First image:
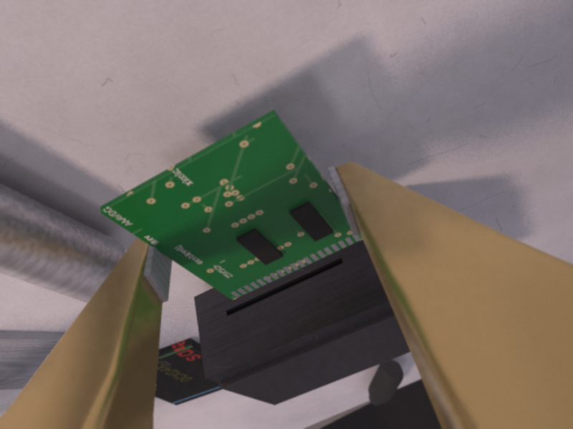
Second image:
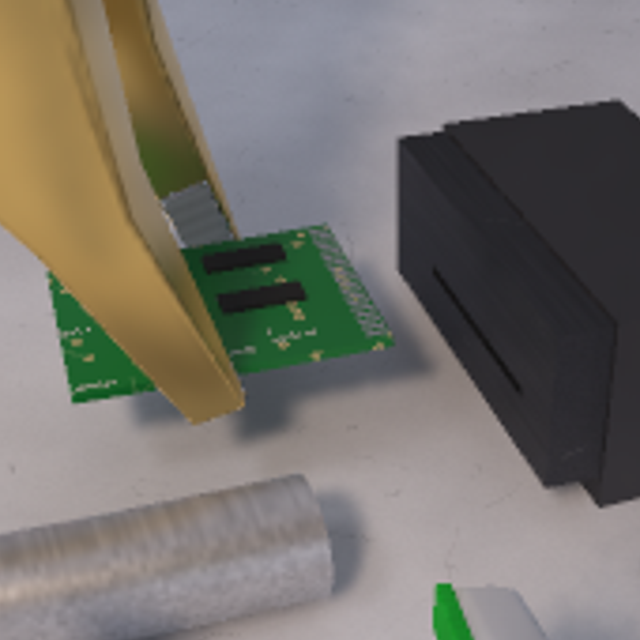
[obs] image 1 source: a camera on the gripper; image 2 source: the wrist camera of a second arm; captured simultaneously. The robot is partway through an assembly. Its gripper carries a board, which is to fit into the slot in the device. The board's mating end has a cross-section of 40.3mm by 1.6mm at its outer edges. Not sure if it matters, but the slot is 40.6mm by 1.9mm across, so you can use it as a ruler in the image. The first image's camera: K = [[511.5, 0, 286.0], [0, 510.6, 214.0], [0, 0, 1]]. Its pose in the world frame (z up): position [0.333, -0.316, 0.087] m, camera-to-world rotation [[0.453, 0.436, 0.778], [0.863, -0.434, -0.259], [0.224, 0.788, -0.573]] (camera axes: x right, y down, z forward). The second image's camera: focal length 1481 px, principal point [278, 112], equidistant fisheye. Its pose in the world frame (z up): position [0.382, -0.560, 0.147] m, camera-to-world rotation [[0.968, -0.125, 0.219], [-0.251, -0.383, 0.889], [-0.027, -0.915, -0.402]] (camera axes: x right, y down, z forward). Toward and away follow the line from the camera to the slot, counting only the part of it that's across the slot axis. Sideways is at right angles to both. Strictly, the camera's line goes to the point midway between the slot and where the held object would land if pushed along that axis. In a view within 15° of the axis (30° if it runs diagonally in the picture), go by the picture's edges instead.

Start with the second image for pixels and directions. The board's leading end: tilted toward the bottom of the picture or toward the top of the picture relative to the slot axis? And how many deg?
up, 1°

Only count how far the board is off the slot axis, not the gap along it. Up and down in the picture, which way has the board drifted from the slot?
Up

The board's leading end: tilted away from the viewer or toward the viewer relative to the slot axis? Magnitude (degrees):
toward, 2°

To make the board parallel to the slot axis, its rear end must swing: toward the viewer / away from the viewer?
toward

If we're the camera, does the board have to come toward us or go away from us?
toward us

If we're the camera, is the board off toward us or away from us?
away from us

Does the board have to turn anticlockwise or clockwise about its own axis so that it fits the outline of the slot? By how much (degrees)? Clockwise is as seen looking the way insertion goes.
clockwise, 1°
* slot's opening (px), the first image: [282, 287]
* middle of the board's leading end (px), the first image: [296, 267]
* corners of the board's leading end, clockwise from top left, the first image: [232, 295], [363, 233], [365, 238], [233, 300]
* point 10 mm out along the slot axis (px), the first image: [266, 276]
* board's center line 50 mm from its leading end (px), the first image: [184, 164]
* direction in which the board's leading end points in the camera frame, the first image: [0.44, 0.47, 0.76]
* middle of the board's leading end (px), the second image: [358, 280]
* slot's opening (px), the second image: [474, 327]
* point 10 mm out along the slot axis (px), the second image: [417, 337]
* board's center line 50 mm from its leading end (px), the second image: [61, 332]
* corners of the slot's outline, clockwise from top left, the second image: [433, 264], [522, 388], [521, 398], [433, 274]
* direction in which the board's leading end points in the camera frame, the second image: [0.97, -0.15, 0.19]
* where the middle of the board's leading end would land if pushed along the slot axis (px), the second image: [450, 266]
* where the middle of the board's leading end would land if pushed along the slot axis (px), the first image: [321, 287]
